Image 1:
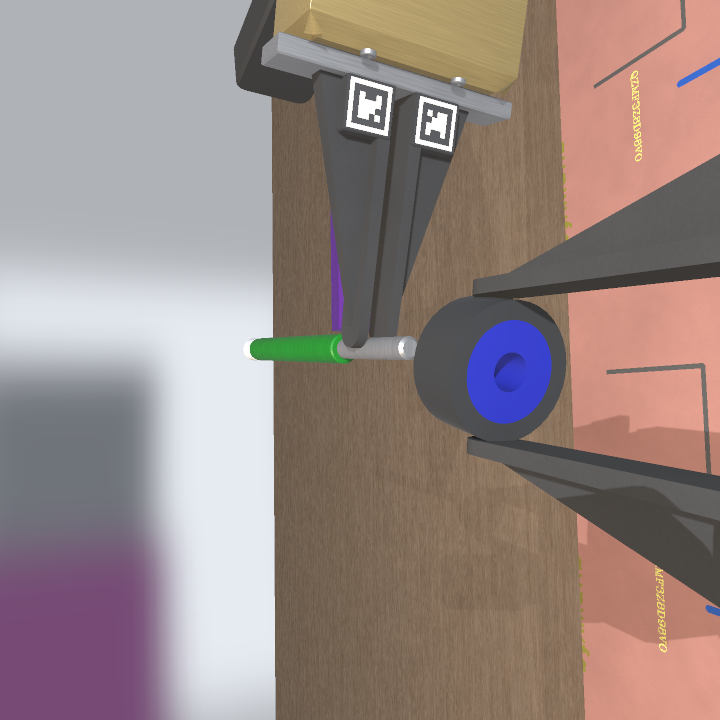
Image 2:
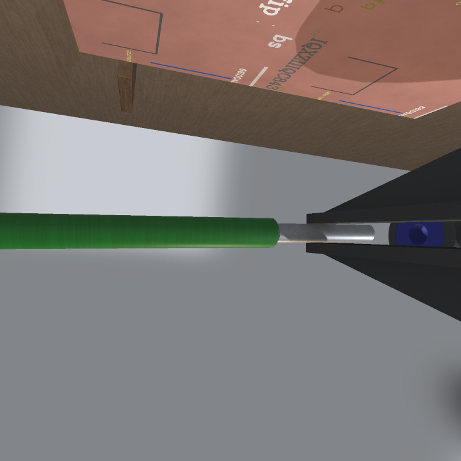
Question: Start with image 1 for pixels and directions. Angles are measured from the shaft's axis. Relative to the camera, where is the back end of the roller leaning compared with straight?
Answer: Toward the camera

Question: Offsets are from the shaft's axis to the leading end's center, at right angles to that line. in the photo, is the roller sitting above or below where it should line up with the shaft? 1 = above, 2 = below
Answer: 2

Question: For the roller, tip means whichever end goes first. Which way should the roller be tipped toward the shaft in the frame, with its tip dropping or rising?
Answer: dropping

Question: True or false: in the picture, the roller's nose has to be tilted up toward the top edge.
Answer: False

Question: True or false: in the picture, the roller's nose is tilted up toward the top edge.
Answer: True
